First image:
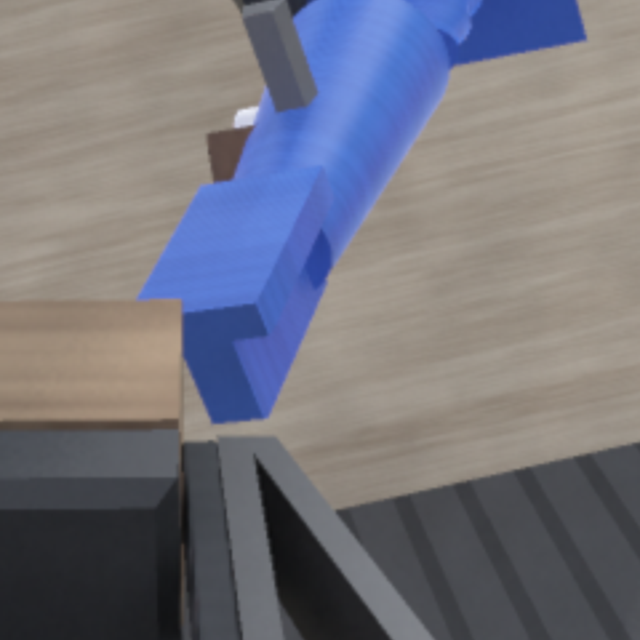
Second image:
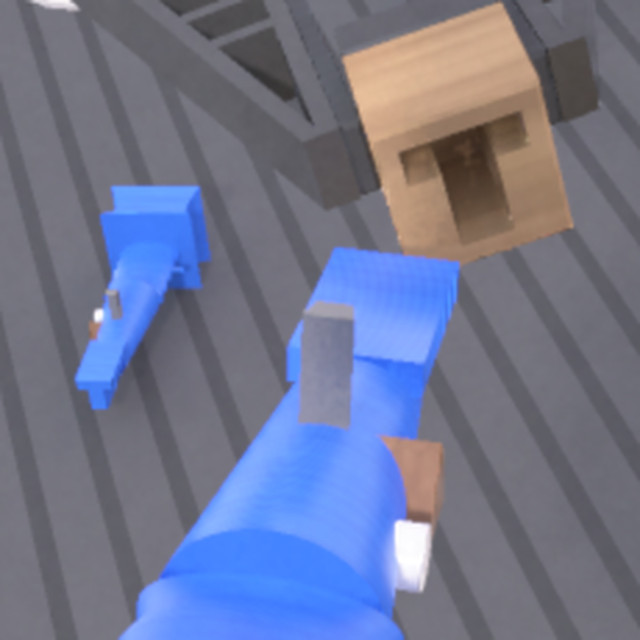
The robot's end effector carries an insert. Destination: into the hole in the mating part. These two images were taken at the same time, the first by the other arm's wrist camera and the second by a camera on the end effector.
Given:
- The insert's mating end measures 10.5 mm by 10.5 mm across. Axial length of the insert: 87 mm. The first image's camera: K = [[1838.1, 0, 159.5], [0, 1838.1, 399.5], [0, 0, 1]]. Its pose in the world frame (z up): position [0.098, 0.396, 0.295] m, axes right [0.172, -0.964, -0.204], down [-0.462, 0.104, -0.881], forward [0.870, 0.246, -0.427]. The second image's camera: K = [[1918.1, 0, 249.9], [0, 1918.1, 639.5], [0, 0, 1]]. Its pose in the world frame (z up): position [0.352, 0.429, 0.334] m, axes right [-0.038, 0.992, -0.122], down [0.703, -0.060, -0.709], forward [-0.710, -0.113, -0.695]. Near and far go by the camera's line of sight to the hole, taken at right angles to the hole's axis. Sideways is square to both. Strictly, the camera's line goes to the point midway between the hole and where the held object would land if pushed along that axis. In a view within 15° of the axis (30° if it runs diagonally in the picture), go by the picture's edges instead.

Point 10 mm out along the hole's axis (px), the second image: (496, 243)
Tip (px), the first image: (215, 367)
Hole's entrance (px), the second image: (474, 186)
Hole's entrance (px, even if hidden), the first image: (70, 399)
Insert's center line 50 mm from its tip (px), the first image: (371, 47)
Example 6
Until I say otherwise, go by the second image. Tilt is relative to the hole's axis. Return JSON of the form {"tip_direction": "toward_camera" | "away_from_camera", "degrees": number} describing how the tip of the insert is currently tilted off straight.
{"tip_direction": "away_from_camera", "degrees": 11.1}
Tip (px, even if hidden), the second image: (394, 308)
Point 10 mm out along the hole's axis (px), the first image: (79, 333)
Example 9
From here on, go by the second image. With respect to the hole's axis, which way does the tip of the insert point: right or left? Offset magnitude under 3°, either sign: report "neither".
Right
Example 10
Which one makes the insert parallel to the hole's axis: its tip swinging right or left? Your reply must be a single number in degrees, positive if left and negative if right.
16.7
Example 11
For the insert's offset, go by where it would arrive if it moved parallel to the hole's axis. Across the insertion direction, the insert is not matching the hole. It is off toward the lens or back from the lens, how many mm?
Back from the lens, 2.5 mm.
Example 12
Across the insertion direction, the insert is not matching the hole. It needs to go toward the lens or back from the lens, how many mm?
Toward the lens, 2.5 mm.
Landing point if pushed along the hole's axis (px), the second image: (376, 249)
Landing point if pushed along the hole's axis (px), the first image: (216, 436)
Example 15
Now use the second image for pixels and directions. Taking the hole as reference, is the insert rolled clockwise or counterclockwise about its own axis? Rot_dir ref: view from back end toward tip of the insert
Clockwise
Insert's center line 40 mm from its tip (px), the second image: (291, 568)
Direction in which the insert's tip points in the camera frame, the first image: [-0.31, 0.60, -0.73]
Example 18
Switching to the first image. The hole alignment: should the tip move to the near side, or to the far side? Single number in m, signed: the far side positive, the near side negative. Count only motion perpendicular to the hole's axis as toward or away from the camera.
-0.0022
